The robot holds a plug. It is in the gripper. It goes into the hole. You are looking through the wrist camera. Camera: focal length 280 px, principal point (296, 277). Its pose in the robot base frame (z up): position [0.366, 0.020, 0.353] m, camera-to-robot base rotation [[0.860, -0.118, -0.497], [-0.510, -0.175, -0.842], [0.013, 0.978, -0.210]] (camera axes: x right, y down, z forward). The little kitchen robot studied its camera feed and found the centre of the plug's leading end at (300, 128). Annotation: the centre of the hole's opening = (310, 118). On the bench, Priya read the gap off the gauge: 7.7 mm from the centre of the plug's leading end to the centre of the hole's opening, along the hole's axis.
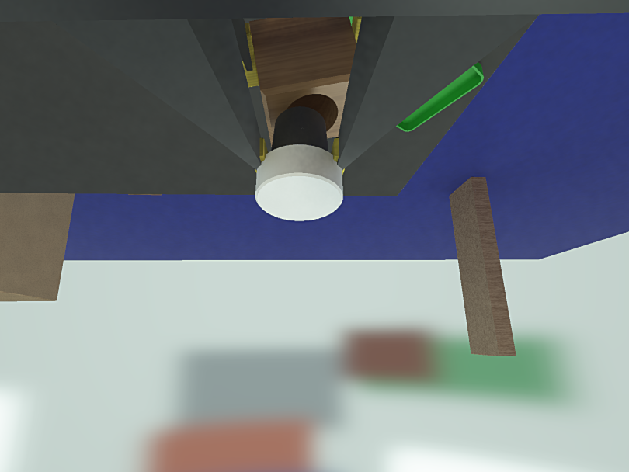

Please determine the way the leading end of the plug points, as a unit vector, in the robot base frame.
[0.00, -0.06, -1.00]
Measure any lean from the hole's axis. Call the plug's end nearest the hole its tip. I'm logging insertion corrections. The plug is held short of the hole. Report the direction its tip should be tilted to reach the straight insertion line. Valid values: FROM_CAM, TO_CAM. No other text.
TO_CAM
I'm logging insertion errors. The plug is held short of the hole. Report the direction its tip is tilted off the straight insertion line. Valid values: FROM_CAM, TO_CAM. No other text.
FROM_CAM
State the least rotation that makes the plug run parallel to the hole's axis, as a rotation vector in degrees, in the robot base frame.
[6, 8, -1]
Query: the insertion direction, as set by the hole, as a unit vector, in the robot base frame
[-0.15, 0.05, -0.99]
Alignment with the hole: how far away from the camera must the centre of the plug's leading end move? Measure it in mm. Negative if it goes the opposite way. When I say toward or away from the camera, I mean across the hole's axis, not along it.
3.6
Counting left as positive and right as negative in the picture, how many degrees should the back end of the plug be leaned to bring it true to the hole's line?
-10°
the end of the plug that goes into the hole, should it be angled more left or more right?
left
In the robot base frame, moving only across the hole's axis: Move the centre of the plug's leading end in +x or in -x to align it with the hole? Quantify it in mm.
4.9 mm +x
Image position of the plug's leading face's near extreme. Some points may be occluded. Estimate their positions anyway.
(295, 106)
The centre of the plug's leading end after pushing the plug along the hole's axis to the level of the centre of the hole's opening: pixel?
(298, 117)
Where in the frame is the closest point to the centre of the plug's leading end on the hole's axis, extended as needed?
(312, 129)
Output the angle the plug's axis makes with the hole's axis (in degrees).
10
